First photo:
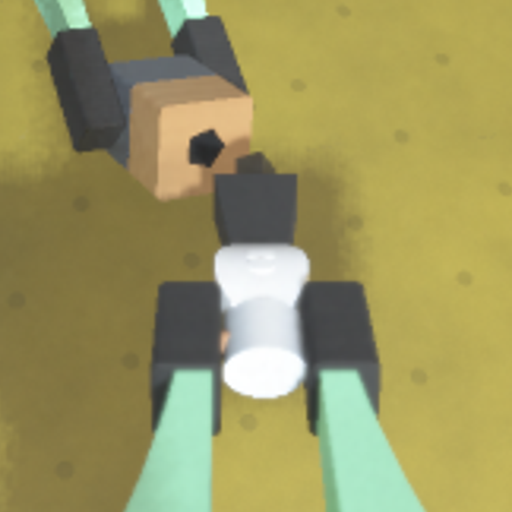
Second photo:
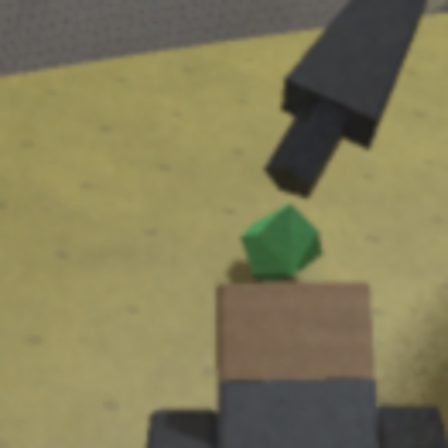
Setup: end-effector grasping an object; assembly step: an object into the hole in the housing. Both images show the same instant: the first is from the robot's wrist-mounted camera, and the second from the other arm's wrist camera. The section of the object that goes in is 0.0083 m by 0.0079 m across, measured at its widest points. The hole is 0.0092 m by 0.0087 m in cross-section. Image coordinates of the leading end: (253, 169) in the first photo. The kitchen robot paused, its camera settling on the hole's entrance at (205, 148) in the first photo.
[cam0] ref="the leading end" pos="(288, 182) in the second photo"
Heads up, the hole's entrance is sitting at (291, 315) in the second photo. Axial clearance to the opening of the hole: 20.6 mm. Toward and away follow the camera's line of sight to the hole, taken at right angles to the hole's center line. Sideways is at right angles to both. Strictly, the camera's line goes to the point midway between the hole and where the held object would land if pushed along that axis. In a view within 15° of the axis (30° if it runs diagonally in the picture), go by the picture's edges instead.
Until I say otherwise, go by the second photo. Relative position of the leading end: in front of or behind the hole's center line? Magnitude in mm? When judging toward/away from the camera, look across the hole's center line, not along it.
in front, 3.4 mm
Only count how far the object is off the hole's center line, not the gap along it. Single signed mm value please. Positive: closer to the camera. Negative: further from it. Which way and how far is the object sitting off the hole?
3.4
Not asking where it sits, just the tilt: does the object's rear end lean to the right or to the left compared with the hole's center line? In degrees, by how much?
right, 28°
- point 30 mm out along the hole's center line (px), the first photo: (276, 204)
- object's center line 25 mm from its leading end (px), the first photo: (256, 222)
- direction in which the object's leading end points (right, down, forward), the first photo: [-0.01, -0.45, 0.89]
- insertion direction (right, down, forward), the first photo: [-0.47, -0.44, 0.76]
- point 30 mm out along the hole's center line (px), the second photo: (286, 142)
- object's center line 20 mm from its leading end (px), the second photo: (344, 84)
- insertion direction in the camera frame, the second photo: [0.02, 0.93, -0.38]
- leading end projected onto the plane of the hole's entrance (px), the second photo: (292, 305)
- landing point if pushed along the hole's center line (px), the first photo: (206, 133)
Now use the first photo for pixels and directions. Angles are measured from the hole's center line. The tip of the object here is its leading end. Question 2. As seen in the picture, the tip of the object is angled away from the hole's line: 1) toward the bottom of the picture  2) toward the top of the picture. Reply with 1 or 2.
2
